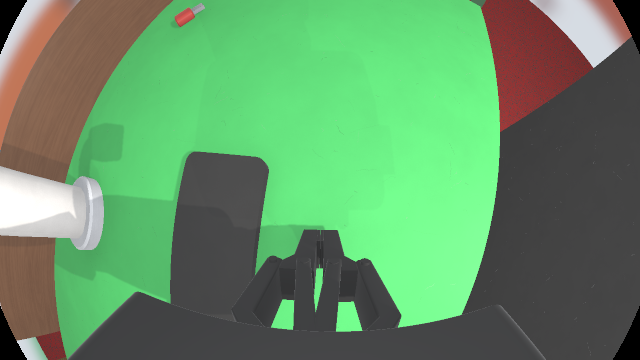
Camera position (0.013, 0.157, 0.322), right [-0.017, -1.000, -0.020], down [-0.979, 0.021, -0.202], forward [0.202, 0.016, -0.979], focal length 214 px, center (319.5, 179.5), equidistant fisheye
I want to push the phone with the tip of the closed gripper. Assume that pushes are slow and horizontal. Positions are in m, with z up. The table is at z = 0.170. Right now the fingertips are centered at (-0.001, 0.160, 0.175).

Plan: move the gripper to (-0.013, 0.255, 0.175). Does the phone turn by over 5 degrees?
No
